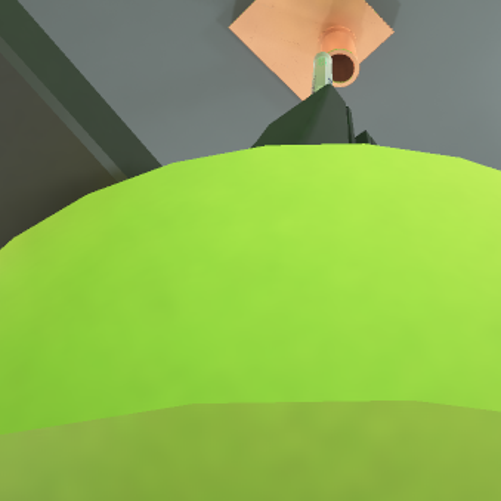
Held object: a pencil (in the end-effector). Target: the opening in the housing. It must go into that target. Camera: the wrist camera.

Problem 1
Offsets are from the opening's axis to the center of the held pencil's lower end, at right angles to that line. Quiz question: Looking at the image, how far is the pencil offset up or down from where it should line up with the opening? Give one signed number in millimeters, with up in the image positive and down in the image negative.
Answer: +4.5 mm
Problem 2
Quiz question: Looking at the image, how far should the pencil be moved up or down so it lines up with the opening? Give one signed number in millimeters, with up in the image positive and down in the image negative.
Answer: -4.5 mm
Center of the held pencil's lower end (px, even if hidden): (322, 60)
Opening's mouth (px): (339, 68)
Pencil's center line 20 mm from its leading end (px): (322, 71)
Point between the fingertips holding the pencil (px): (326, 141)
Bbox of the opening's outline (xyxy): [325, 54, 354, 82]
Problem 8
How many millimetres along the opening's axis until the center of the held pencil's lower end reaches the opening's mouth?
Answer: Unclear when looking along the axis: probably 0 to 15 mm. A look from the side would help.
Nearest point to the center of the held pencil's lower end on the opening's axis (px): (339, 70)
